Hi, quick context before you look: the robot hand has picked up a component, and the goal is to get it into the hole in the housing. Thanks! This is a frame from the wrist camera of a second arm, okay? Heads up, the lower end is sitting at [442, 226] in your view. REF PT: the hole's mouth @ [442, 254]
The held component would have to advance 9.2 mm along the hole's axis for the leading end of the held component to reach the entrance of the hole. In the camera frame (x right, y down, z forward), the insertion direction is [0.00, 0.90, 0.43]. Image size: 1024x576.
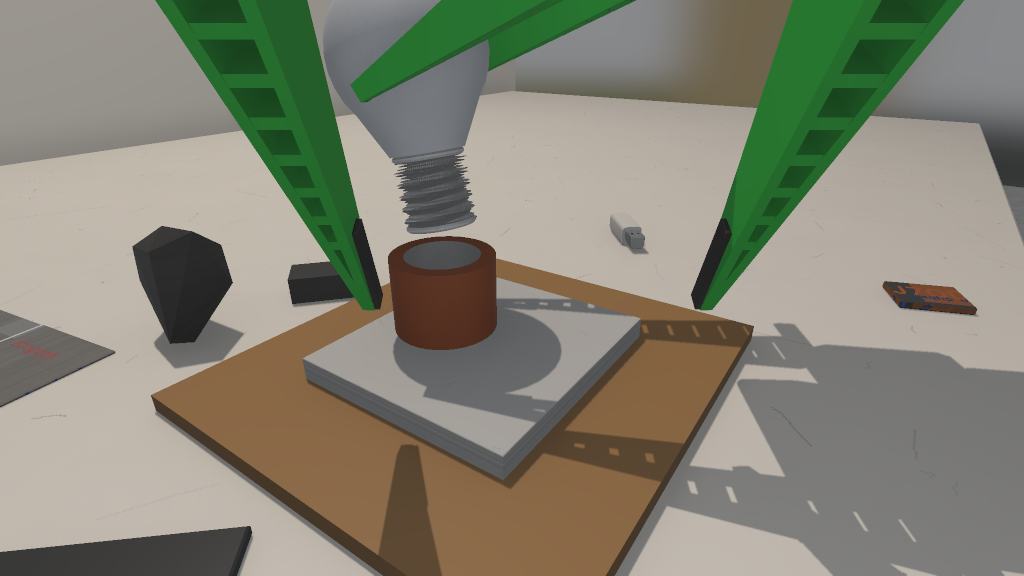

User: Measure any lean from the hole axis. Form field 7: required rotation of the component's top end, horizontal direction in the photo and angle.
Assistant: Right, 8°
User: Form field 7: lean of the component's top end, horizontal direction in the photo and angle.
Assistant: Left, 8°
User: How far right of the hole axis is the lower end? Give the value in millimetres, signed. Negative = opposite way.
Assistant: 0.5
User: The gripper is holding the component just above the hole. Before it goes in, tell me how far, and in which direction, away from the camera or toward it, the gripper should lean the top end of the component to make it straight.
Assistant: 10 degrees, toward the camera
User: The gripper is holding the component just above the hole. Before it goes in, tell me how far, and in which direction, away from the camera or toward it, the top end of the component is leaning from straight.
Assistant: 10 degrees, away from the camera
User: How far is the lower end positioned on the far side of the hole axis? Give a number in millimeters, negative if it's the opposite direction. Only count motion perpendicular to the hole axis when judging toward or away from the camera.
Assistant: 4.0
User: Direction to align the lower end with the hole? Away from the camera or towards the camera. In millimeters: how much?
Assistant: 4.0 mm towards
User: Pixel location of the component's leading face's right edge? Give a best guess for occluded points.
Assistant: [474, 220]
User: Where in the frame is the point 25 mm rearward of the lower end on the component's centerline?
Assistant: [428, 154]
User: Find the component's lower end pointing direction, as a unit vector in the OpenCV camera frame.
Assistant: [0.15, 0.95, 0.28]
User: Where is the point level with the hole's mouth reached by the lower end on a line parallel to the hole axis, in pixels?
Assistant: [443, 250]
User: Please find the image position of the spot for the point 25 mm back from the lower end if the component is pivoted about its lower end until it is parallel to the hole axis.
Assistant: [437, 155]
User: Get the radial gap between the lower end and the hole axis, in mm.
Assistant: 4.1
